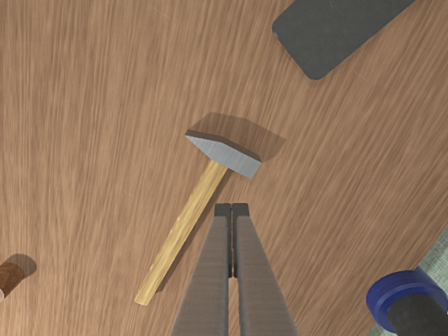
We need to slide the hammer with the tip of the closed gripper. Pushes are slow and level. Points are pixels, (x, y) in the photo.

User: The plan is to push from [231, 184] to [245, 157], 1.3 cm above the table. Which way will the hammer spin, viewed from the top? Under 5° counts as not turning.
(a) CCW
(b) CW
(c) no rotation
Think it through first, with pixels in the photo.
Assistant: In the photo, it goes mostly up.
The center of mass is at [218, 168].
The push's line passes right of the center of mass.
Pushing up, right of the center of mass, turns it counterclockwise.
Answer: a
